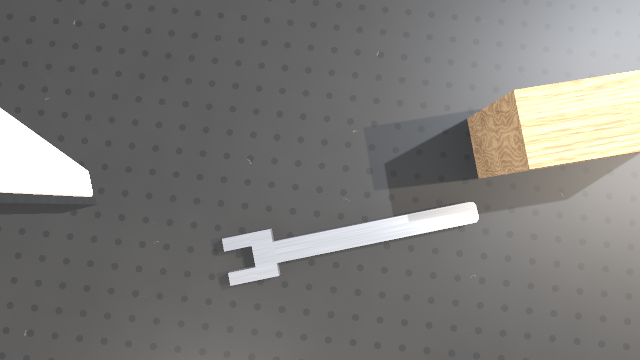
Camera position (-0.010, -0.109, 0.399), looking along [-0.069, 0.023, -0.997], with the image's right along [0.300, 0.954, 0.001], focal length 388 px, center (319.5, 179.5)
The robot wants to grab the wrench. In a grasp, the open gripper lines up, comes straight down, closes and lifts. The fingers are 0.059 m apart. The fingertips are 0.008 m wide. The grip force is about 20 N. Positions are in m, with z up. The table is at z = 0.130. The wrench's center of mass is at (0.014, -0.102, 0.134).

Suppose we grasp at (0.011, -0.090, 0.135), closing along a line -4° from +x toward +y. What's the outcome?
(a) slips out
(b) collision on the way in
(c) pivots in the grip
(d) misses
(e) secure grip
e
